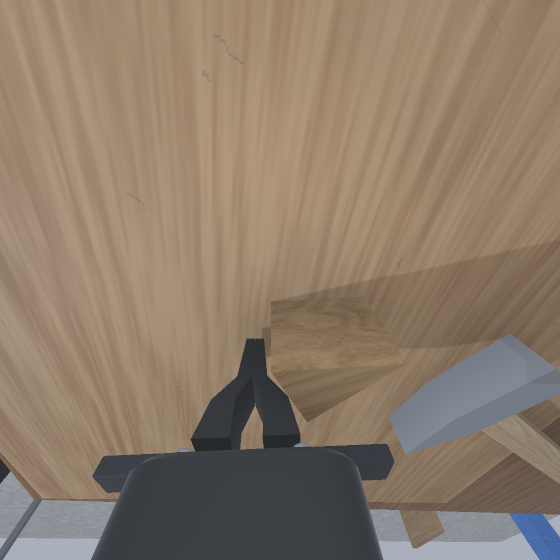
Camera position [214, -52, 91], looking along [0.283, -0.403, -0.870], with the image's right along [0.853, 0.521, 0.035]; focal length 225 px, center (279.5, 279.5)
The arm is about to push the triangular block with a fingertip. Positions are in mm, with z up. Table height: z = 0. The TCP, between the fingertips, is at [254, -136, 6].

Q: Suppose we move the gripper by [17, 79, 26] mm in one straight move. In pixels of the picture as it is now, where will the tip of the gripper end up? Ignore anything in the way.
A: [424, 280]

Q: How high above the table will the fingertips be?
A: 32 mm

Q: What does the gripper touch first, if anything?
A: The triangular block
